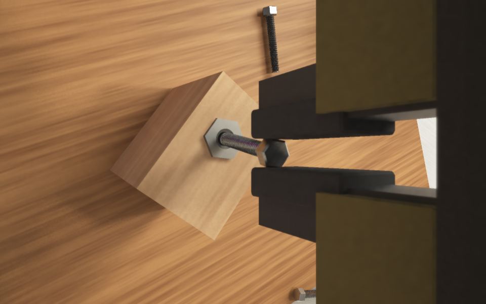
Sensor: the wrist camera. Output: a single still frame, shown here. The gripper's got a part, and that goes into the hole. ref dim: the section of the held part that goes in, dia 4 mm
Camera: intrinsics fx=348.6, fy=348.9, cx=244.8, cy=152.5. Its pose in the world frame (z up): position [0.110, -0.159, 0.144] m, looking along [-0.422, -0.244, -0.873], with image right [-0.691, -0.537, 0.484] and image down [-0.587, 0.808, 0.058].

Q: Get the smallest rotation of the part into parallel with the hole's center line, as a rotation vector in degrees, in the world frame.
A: [6, 0, 0]
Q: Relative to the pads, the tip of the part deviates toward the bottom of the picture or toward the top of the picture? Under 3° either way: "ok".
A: up
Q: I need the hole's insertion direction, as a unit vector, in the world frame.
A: [0.00, 0.00, -1.00]
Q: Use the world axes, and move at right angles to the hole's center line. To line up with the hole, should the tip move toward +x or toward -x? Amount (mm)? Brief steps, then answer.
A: Move toward the bottom of the picture ≈ 0.0 mm, along [-0.56, 0.83, 0.00]
Move away from the viewer ≈ 0.0 mm, along [-0.83, -0.56, 0.00]
x: 0.0 × -0.56 + 0.0 × -0.83 = 0.0 mm
Answer: 0.0 mm
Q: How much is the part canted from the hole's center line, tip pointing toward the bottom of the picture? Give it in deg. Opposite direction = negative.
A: -5
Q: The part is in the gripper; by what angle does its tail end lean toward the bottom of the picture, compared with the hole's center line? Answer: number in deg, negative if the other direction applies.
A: 5
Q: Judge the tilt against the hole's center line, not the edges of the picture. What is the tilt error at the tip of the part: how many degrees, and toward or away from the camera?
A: 4° away from the camera
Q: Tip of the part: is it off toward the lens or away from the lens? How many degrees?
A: Away from the lens, 4°
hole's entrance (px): [225, 138]
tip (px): [226, 139]
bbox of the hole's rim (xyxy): [219, 131, 231, 146]
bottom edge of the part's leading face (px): [225, 145]
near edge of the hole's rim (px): [219, 138]
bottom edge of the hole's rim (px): [225, 146]
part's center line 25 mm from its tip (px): [266, 150]
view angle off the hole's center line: 26°
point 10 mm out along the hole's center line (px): [241, 139]
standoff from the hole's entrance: 0.3 mm
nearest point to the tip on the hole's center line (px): [226, 138]
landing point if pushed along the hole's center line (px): [225, 138]
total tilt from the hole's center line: 6°
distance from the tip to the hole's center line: 0.0 mm
